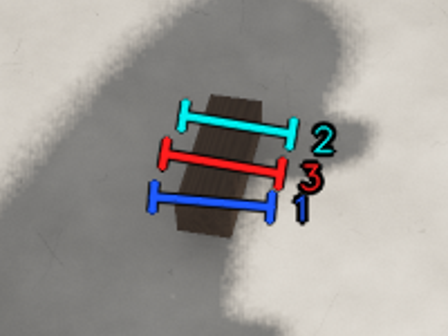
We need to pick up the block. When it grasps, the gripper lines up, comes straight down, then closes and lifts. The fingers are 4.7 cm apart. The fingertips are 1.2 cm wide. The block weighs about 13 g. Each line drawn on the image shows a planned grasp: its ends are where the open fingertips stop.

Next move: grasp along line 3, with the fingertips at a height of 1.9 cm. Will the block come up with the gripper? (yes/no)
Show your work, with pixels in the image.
Open fingertips: (164, 153) and (280, 173)
Way in: clear.
Between the pads: nothing. They close 0.3 cm short of it.
Answer: no
